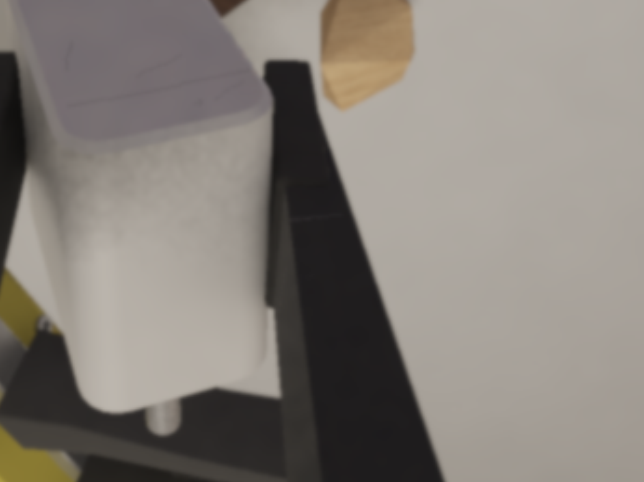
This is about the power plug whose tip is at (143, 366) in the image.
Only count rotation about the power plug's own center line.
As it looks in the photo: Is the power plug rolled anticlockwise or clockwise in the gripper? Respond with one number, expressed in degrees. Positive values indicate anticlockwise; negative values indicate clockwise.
18
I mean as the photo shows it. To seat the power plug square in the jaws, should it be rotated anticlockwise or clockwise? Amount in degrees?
clockwise, 18°
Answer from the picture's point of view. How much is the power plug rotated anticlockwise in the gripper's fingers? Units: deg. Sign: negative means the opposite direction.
18
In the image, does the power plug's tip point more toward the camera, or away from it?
away
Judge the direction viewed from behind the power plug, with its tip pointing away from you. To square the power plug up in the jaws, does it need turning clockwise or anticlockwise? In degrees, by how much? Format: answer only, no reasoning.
clockwise, 18°
